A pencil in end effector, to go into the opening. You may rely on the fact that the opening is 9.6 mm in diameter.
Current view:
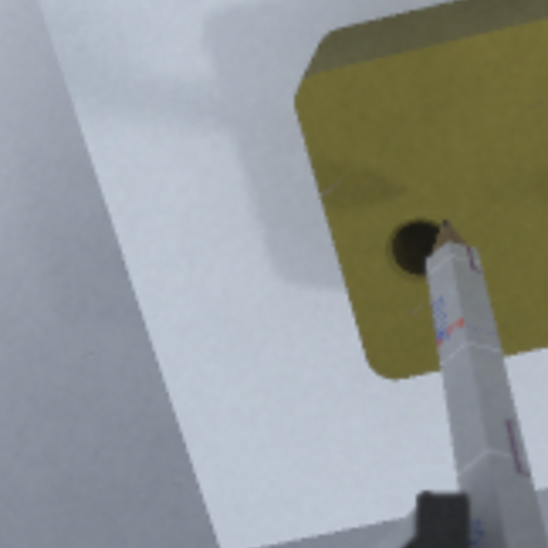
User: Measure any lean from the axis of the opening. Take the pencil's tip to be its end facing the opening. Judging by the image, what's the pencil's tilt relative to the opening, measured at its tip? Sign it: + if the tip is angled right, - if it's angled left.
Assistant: -5°
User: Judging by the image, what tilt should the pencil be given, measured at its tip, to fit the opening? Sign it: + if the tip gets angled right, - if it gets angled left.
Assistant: 5°
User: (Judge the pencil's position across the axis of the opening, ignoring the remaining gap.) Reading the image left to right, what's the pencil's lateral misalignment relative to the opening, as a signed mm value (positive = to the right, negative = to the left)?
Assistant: +4 mm
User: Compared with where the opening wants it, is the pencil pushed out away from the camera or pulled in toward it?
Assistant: Pulled in
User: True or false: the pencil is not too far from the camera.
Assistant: True
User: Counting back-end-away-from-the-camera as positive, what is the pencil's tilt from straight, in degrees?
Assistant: 2 degrees
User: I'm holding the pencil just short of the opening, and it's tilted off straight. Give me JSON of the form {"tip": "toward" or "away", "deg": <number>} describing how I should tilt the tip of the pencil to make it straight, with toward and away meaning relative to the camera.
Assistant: {"tip": "away", "deg": 2}
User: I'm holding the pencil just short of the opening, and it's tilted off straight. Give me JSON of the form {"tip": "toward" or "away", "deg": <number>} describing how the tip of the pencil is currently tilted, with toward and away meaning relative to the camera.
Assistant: {"tip": "toward", "deg": 2}
